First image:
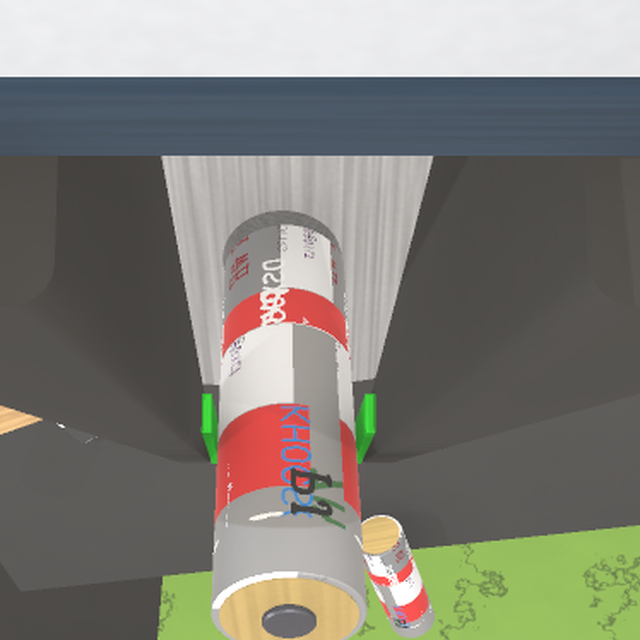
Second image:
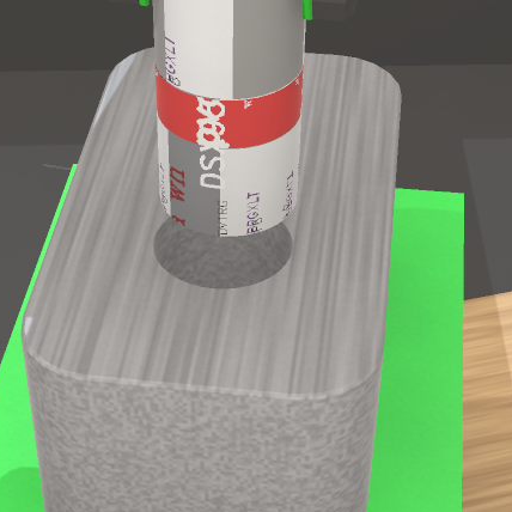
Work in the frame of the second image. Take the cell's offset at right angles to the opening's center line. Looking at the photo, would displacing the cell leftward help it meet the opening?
Yes
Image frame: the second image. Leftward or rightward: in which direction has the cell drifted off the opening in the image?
Rightward
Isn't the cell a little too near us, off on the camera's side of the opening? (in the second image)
No
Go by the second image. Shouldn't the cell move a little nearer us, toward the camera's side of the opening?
Yes
